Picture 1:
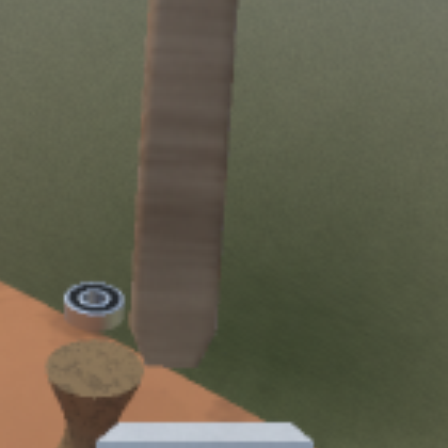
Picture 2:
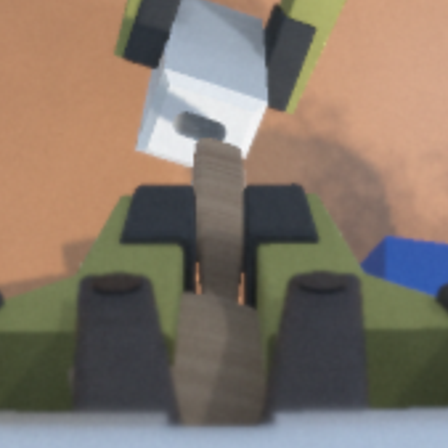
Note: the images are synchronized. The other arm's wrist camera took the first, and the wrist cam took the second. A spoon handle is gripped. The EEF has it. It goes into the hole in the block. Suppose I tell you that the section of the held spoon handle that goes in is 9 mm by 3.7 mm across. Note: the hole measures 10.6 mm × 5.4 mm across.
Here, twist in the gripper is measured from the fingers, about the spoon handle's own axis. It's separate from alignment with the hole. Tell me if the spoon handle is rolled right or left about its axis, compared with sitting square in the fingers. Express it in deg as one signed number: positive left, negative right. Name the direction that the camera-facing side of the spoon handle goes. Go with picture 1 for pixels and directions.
+16
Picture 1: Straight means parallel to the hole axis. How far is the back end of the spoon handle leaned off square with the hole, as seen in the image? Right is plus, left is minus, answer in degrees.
3°
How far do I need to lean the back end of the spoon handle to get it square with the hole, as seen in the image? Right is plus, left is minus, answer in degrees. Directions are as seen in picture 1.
-3°
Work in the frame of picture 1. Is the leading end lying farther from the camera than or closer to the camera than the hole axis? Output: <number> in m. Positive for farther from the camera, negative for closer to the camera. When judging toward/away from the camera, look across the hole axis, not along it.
-0.0008
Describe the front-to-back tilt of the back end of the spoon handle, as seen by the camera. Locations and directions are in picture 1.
Leaning toward the camera
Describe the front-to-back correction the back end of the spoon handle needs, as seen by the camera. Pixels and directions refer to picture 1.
Leaning away from the camera
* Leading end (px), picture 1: x=171, y=366
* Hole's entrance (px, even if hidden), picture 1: x=207, y=428
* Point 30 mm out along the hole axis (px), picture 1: x=206, y=153
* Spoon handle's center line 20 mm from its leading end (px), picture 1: x=182, y=175
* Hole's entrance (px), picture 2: x=199, y=128
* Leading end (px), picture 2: x=218, y=146
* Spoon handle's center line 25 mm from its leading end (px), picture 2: x=219, y=181
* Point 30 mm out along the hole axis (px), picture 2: x=193, y=208
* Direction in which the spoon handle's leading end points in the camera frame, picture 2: [-0.01, -0.32, 0.95]
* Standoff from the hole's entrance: 0.0064 m
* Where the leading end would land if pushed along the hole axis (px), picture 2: x=219, y=131
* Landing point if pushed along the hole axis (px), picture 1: x=171, y=427
